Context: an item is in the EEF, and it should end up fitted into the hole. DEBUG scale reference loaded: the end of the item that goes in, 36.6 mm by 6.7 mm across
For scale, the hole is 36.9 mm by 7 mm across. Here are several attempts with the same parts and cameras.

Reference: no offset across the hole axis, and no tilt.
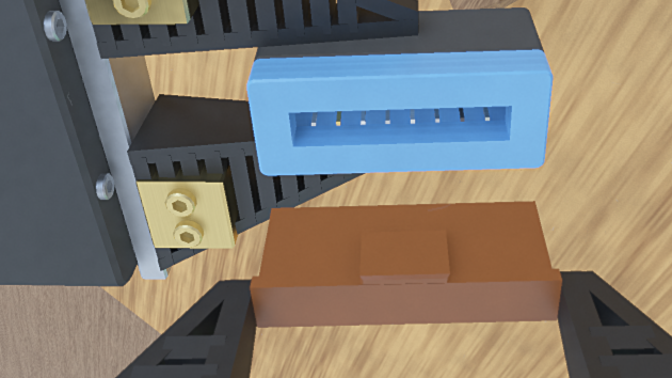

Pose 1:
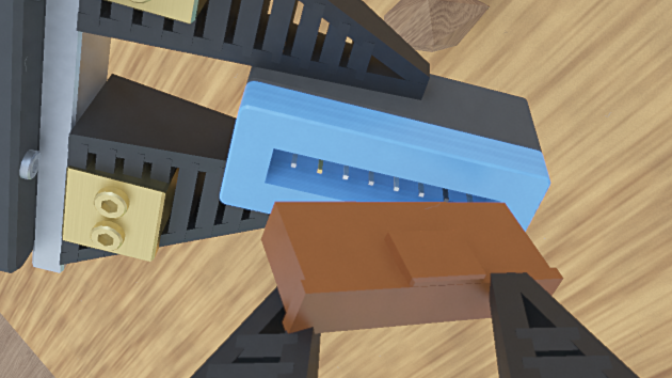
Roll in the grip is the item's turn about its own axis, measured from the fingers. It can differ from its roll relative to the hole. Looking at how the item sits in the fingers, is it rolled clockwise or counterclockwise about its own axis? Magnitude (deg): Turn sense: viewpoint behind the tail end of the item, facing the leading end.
clockwise, 24°
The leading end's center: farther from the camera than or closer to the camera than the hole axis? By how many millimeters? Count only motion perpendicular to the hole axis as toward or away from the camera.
closer, 5.8 mm
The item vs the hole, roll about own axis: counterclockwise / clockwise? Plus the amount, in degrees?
clockwise, 4°
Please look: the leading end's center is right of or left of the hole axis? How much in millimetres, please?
right, 1.0 mm
